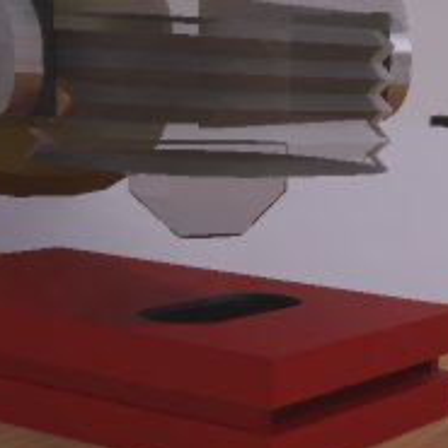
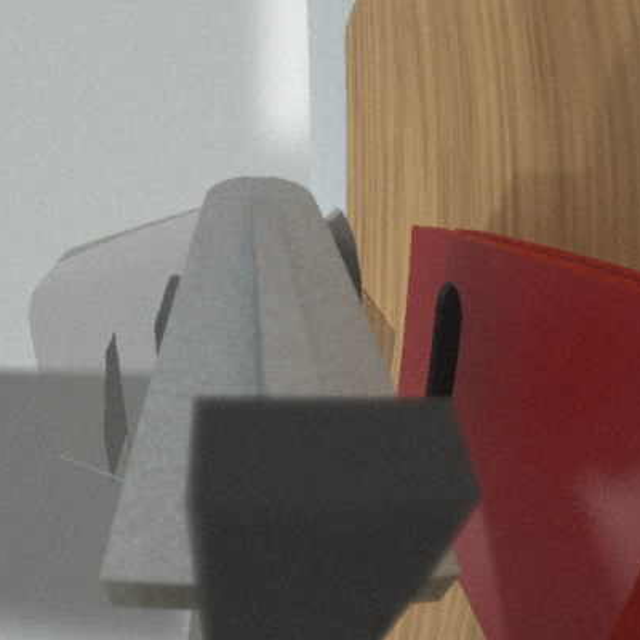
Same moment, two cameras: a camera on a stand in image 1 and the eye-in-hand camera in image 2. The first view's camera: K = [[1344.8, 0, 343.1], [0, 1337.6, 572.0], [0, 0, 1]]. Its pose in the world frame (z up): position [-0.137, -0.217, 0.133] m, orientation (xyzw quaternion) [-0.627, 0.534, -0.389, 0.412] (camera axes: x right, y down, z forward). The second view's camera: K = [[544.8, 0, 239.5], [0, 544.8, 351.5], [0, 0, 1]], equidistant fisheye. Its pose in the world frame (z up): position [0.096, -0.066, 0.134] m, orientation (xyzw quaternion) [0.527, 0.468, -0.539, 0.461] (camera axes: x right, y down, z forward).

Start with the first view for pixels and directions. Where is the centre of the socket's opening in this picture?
(222, 307)

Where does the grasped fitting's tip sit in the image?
(210, 236)

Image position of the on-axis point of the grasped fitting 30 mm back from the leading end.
(212, 38)

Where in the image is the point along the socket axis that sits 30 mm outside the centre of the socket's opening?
(226, 118)

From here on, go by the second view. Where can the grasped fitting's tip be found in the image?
(389, 358)

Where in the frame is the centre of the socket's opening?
(441, 368)

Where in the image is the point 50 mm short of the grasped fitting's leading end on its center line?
(132, 353)

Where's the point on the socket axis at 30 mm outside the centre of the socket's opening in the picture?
(296, 366)

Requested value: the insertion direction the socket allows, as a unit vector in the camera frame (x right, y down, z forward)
[1.00, 0.02, -0.01]

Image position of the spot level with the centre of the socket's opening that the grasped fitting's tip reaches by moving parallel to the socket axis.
(444, 359)

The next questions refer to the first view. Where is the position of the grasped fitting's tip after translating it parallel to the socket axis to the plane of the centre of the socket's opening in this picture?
(209, 308)

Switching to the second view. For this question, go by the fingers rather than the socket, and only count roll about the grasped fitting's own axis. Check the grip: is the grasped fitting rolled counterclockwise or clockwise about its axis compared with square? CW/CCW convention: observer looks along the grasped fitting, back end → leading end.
Counterclockwise

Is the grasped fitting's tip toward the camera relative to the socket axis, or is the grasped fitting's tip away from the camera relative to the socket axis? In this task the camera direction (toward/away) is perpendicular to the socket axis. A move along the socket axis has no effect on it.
Toward

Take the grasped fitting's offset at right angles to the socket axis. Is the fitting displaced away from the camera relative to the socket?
No

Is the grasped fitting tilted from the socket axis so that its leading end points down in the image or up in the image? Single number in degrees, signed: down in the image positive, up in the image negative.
0

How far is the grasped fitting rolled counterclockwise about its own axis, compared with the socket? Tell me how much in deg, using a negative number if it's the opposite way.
-14

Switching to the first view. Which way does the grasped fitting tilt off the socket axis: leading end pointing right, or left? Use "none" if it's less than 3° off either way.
none
